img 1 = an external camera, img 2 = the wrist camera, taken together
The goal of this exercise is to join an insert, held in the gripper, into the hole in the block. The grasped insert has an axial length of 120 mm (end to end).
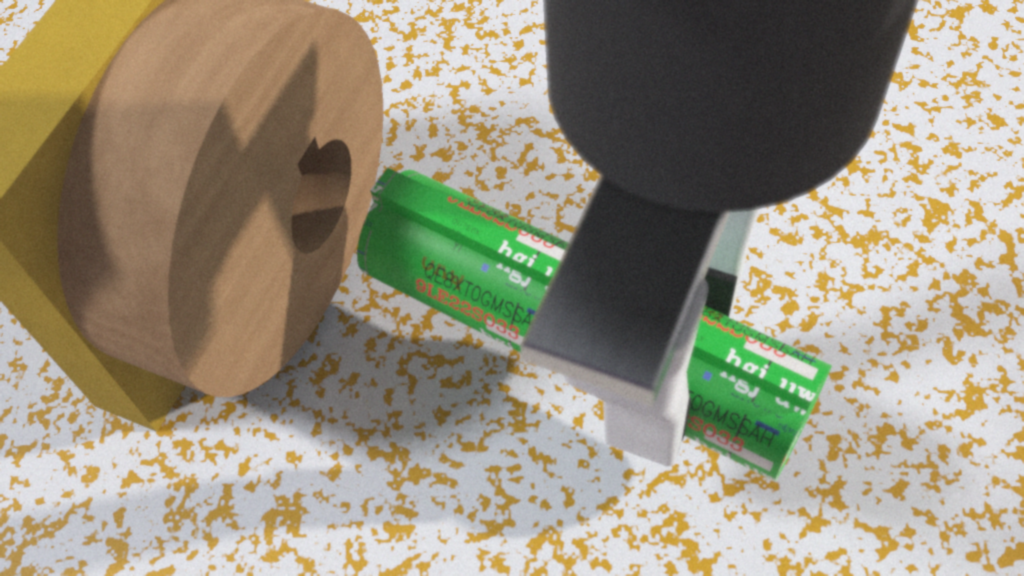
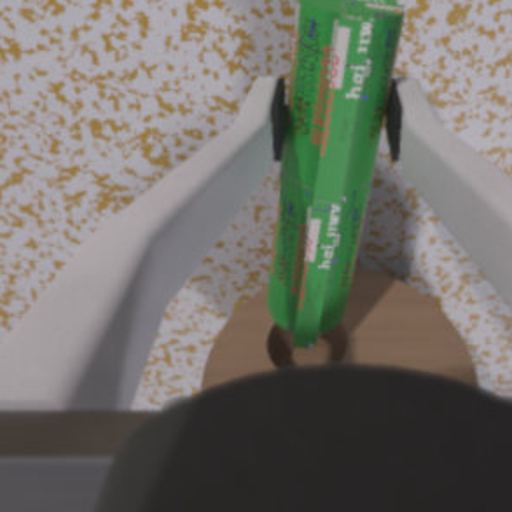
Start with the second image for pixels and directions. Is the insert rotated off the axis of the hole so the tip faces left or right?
Left

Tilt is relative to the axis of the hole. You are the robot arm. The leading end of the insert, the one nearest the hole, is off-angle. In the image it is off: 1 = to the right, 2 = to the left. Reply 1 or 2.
2

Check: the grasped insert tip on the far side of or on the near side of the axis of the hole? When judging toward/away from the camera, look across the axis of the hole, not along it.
Far side

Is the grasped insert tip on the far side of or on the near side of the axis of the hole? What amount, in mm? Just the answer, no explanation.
1.5 mm to the far side

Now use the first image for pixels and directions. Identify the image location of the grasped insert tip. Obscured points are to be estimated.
[390, 222]

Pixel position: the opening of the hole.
[322, 196]

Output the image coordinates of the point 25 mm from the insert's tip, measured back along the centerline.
[468, 260]

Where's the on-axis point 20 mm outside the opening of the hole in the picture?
[387, 218]

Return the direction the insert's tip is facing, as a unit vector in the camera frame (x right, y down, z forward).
[-0.86, -0.42, 0.30]

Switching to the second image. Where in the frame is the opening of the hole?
[307, 340]

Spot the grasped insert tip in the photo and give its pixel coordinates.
[306, 300]

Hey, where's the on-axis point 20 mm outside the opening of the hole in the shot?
[306, 305]

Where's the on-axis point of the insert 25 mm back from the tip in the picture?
[314, 251]

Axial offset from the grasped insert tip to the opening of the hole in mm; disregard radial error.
20.6 mm

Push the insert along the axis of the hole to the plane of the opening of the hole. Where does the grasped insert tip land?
[307, 337]

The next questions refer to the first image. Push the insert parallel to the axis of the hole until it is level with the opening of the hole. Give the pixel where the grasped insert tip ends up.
[323, 200]
